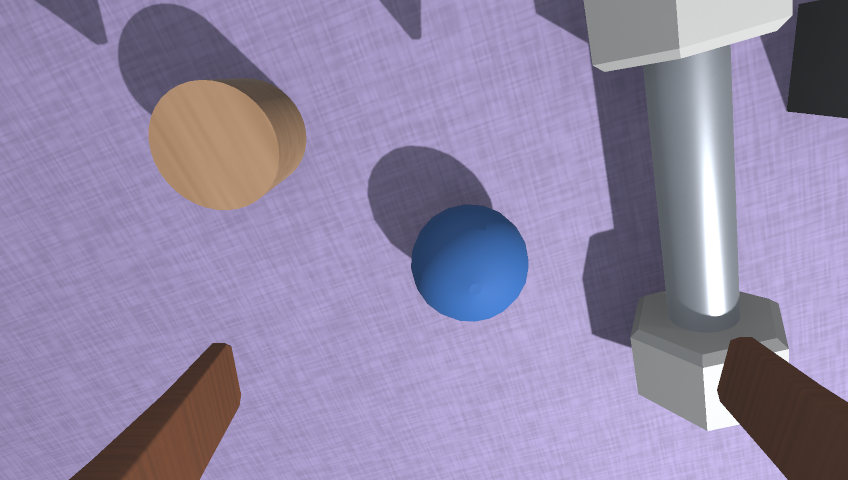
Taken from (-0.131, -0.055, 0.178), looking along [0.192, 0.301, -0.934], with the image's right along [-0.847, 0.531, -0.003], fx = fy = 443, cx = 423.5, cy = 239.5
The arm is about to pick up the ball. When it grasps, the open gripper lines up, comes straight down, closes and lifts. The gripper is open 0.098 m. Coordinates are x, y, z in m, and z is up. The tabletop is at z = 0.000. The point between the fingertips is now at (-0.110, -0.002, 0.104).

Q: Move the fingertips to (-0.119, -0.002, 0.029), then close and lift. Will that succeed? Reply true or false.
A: false
